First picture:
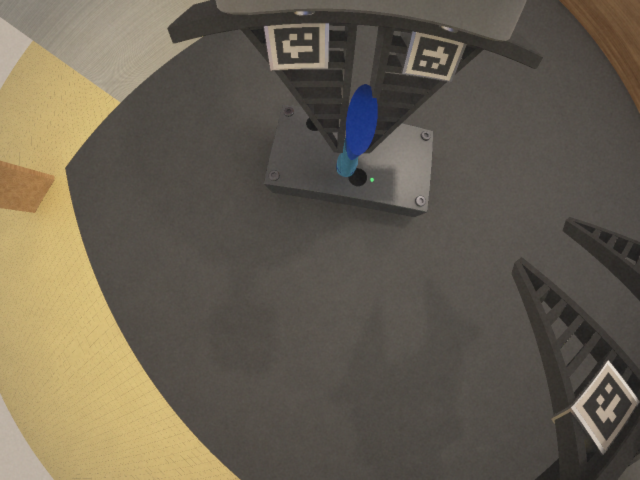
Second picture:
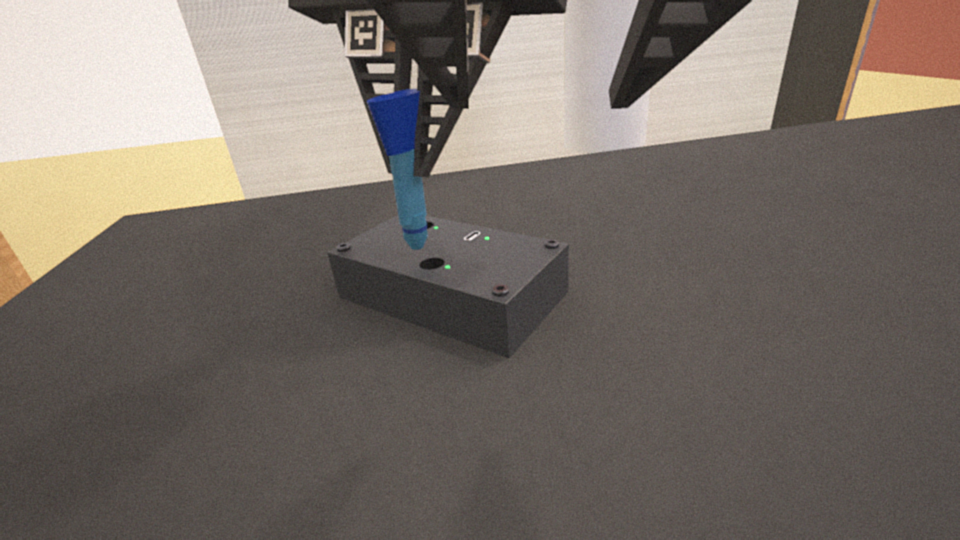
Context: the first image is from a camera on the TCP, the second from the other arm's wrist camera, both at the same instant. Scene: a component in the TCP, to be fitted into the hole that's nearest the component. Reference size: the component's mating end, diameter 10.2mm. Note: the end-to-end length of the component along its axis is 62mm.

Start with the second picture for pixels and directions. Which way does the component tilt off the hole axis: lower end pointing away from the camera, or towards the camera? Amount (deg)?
away, 2 degrees
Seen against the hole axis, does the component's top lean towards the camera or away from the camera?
towards
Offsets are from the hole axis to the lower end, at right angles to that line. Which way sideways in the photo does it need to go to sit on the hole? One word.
right
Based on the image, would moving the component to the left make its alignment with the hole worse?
Yes
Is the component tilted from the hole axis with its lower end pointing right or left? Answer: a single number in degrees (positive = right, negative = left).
-1
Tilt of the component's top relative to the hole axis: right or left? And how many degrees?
right, 1 degree
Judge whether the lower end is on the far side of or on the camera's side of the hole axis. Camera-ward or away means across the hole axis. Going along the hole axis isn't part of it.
far side
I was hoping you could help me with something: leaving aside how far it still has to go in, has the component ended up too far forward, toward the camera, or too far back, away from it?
back
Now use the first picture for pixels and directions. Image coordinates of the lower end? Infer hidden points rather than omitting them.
(344, 170)
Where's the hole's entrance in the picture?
(357, 177)
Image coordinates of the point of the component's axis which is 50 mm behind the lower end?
(357, 131)
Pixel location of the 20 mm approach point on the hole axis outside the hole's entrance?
(362, 166)
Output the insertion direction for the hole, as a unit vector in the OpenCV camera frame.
[0.04, 0.03, 1.00]
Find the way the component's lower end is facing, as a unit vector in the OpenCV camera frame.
[0.00, 0.02, 1.00]
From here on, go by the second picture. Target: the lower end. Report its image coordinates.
(417, 247)
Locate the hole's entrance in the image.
(432, 263)
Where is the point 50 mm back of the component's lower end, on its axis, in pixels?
(400, 127)
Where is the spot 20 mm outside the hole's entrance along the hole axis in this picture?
(425, 219)
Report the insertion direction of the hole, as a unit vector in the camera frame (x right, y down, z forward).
[0.08, 0.87, 0.48]
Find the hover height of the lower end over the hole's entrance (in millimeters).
5.7 mm
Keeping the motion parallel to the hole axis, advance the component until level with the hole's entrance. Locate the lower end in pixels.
(419, 258)
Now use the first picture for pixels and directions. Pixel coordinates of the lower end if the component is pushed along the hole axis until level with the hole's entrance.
(344, 173)
